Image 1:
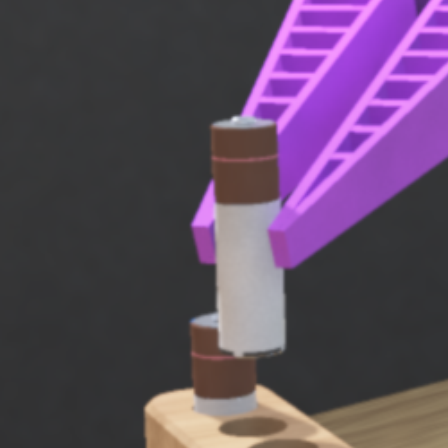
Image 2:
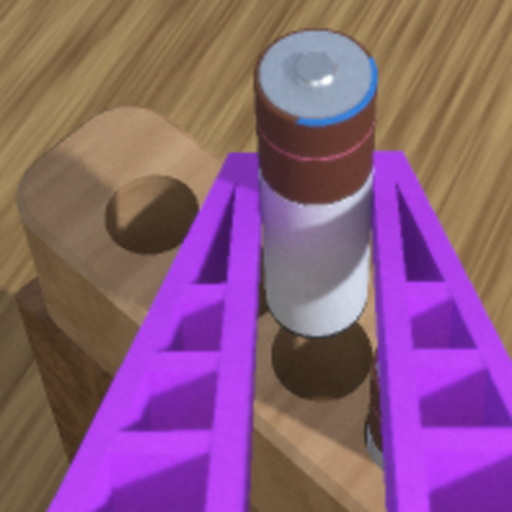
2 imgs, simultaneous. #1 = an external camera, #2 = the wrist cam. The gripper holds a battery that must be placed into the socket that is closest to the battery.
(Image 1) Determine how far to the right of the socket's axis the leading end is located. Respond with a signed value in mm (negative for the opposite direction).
0.6
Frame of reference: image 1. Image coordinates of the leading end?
(252, 350)
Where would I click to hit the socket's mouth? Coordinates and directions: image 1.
(252, 427)
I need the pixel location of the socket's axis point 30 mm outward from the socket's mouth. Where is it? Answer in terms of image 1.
(247, 293)
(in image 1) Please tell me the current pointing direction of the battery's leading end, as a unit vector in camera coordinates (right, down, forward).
[0.03, 0.99, 0.12]
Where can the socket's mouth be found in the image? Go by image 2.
(321, 354)
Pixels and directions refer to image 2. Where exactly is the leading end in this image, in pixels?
(316, 294)
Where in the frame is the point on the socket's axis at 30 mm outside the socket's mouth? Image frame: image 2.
(321, 248)
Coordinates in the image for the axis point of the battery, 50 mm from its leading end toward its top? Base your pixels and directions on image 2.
(315, 73)
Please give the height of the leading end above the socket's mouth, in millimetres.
17.4 mm
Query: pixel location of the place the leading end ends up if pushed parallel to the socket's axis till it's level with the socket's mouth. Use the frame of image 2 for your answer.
(316, 353)
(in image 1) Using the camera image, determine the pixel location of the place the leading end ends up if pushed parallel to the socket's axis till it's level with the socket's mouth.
(255, 427)
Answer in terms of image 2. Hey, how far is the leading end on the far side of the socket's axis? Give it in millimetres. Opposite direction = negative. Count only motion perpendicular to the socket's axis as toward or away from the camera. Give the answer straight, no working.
0.1
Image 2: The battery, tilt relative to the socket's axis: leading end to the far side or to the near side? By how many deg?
0°
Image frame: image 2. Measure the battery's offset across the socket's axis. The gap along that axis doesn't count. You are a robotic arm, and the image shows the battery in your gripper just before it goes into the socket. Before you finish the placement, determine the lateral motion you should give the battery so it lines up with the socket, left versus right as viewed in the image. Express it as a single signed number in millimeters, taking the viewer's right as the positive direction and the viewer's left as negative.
+0.7 mm
